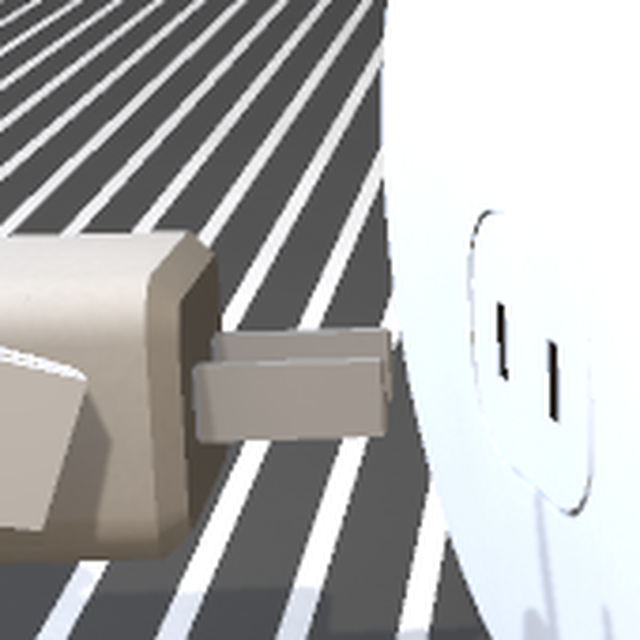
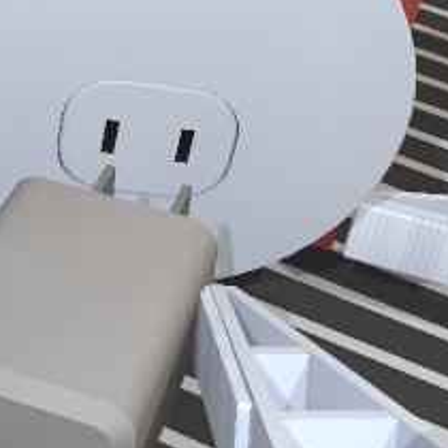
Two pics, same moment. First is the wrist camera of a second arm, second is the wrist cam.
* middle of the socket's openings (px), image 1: x=527, y=360
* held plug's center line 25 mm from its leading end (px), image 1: x=92, y=389
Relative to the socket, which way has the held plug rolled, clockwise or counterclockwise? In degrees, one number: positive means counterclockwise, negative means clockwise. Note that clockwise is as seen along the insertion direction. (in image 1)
5.7
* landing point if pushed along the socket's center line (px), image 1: x=527, y=359
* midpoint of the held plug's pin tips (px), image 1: x=390, y=380
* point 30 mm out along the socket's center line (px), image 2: x=149, y=267
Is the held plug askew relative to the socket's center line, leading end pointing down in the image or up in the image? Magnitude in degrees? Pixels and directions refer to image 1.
down, 6.7 degrees
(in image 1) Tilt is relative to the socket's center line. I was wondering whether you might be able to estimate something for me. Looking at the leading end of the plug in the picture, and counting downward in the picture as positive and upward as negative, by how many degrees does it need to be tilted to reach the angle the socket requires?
-6.7°
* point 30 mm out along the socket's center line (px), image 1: x=183, y=411
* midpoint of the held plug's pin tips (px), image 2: x=148, y=189
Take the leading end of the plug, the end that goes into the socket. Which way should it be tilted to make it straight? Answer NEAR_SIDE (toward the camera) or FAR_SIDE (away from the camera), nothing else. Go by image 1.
FAR_SIDE
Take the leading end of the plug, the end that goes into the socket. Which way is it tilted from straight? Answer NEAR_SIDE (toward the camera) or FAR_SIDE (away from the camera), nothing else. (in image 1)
NEAR_SIDE
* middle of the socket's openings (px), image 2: x=147, y=141
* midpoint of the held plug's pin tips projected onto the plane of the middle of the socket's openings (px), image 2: x=147, y=141
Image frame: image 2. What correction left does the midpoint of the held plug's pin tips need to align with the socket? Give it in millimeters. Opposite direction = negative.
0.0
